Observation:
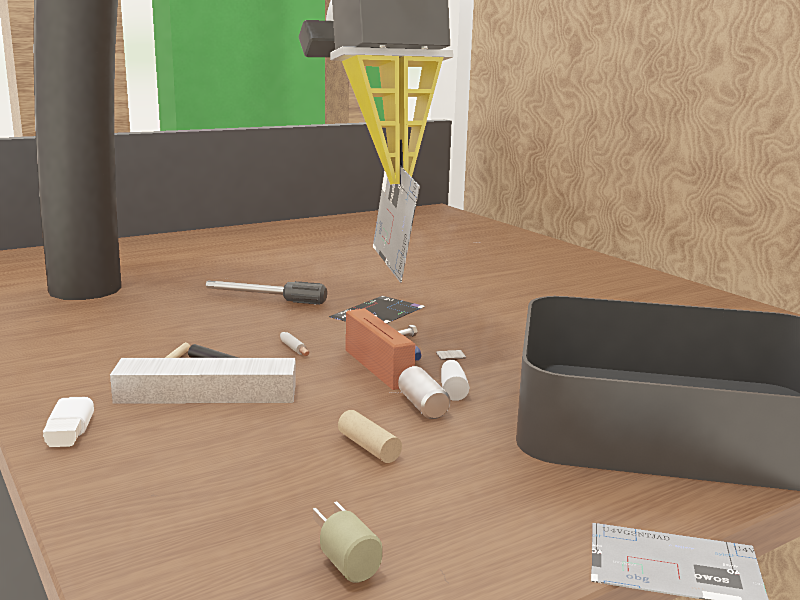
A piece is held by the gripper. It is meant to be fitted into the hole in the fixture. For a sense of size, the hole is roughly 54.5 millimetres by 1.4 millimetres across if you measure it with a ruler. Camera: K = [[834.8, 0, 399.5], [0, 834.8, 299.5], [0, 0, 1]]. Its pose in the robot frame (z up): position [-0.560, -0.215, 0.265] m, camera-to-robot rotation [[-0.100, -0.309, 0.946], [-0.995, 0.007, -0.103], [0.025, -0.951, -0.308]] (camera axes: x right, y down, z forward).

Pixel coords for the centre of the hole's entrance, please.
(377, 328)
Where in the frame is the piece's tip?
(386, 264)
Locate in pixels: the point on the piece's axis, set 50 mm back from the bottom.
(396, 210)
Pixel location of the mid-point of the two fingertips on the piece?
(400, 183)
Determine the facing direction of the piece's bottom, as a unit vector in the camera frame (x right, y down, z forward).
[-0.15, 0.81, 0.57]
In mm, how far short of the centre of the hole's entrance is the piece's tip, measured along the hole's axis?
48 mm
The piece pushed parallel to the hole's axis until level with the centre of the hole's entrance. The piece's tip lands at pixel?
(385, 320)
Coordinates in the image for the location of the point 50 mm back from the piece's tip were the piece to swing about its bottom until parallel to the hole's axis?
(388, 203)
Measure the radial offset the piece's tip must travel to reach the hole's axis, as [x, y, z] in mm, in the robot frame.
[-18.0, 7.6, 0.0]
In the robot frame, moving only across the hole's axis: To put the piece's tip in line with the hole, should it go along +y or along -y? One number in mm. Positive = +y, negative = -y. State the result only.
8
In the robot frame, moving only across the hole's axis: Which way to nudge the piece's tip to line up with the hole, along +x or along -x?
-x
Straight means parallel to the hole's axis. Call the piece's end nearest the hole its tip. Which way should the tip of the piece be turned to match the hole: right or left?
Right
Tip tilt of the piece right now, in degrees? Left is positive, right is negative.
+7°
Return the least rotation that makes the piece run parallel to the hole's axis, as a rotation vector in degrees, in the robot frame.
[-6, 18, 0]
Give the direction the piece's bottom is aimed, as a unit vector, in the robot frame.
[0.30, 0.10, -0.95]
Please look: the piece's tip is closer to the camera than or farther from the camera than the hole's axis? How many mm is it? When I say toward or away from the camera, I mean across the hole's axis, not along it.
Unclear from this view: probably between 15 mm farther and 25 mm farther. A closer look or another angle would help.
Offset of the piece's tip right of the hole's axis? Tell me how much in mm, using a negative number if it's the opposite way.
6
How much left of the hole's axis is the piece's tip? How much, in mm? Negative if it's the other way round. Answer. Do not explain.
-6
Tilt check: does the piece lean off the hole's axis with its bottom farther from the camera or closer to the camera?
farther
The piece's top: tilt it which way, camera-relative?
Away from the camera.
